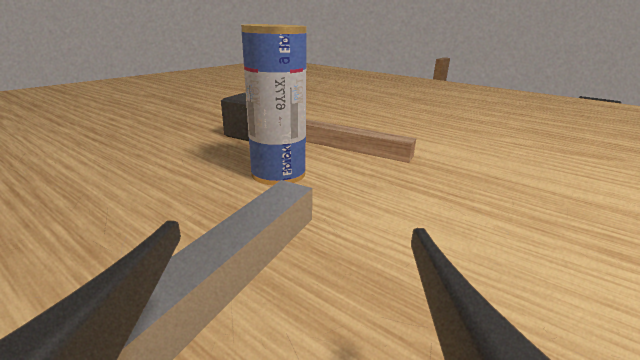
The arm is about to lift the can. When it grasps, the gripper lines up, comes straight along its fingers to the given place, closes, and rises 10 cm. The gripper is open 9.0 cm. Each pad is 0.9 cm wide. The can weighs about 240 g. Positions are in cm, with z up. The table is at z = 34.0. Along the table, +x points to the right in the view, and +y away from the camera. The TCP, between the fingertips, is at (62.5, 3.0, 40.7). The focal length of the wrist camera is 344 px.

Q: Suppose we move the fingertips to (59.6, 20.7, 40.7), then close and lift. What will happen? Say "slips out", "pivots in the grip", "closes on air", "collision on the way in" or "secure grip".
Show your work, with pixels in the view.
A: Open fingertips: (221, 111) and (327, 114)
Their height above the table: 6.7 cm
Way in: clear.
The fingers overlap it by 0.5 cm from their tips.
They meet a corner or a slope.
That's too steep for friction to hold.
Answer: slips out
